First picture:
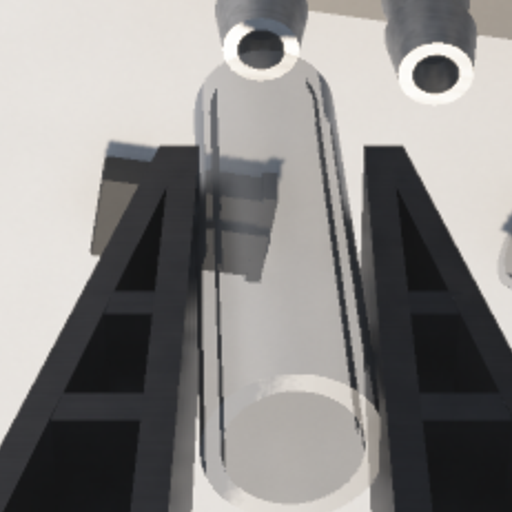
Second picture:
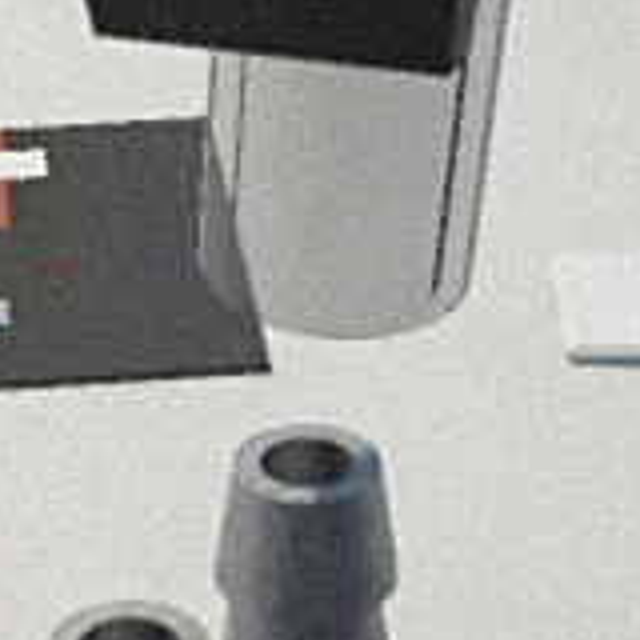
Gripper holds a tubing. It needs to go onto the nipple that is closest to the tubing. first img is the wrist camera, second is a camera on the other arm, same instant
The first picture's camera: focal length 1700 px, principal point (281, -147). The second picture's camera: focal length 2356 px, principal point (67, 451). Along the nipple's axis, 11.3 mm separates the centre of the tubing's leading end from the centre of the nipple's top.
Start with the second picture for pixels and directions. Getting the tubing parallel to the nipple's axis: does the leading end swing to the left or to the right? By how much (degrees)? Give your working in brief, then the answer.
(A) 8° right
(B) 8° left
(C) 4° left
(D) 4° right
Leading end at (334, 267)
10 mm back along its center line: (353, 75)
If it were straight, that would be at (338, 67)
The difference has a component of 15.0 px to the right
At about 22.81 px/mm, that's 15.0 / 22.81 = 0.7 mm
Its tail end leans asin(0.7 / 10) = 4° that way, so its leading end points to the left
So: D

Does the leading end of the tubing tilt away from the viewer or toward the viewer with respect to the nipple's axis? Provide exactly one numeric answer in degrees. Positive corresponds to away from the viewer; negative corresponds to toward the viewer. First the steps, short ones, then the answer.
If it were straight, the tubing would be seen about 62° from end-on
It's seen about 58° from end-on
Its tail end leans 62 - 58 = 4° toward the viewer, so its leading end points away from the viewer
So: 4

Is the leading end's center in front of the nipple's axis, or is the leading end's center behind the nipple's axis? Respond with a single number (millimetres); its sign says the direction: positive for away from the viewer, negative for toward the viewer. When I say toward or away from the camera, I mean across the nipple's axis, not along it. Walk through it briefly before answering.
The second picture: leading end at (334, 267), nipple at (307, 462)
The first picture: leading end at (264, 109), nipple at (260, 49)
Let g be the gap along the axis, d the offset away from the second picture's camera, and s the offset to the right in the second picture
s ≈ 1.1 mm
In the second picture it looks 9.1 mm out along the axis: 0.84 g + 0.54 d = 9.1
In the first picture it looks 0.4 mm across the axis (right is positive): -0.95 d - 0.31 s = 0.4
Solving: g = 11.3 mm, d = -0.8 mm
So: -0.8

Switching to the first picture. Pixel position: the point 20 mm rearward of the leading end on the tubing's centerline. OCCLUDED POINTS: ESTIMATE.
(275, 243)

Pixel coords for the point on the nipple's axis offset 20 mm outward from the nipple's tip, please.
(258, 182)

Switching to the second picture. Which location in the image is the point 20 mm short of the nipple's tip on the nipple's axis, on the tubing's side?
(312, 86)

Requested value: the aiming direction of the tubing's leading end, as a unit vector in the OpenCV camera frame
[-0.01, 0.80, 0.60]

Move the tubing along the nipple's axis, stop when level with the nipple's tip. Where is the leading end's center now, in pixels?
(330, 470)

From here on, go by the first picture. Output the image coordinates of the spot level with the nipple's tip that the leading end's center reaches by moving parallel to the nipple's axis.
(265, 38)

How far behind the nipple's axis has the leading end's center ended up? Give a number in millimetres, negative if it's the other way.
-1.3

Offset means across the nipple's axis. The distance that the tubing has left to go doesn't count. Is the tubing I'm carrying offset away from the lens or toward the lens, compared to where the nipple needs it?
It's offset toward the lens.
